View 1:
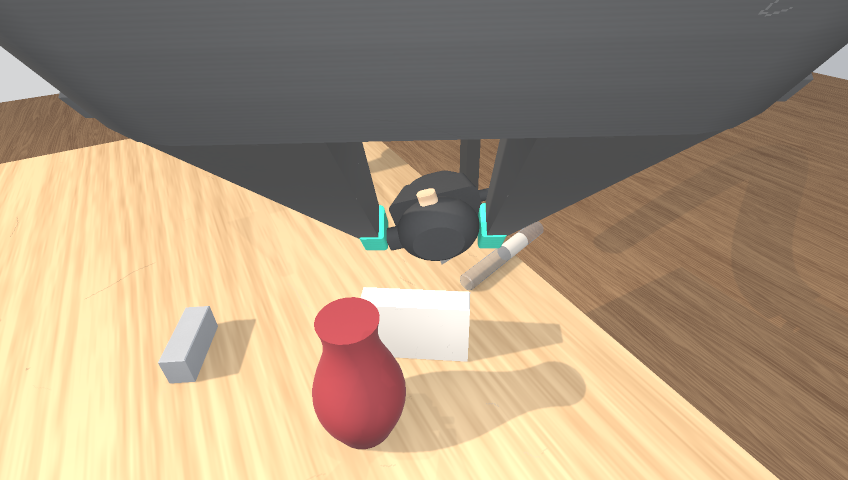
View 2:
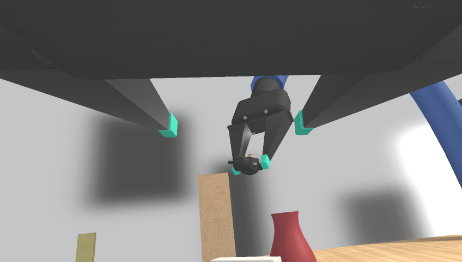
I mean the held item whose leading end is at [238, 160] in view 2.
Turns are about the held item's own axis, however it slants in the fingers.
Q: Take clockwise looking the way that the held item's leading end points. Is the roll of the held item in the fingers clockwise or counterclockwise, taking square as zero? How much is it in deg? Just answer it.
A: 15 deg counterclockwise
